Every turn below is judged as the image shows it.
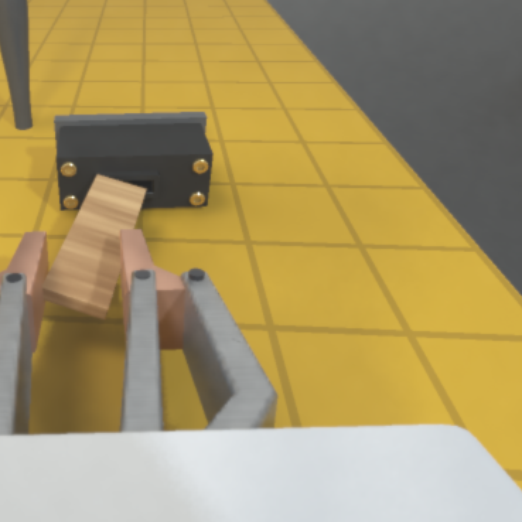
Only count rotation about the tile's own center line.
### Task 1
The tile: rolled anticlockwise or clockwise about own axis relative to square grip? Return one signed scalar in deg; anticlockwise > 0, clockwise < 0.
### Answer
-12
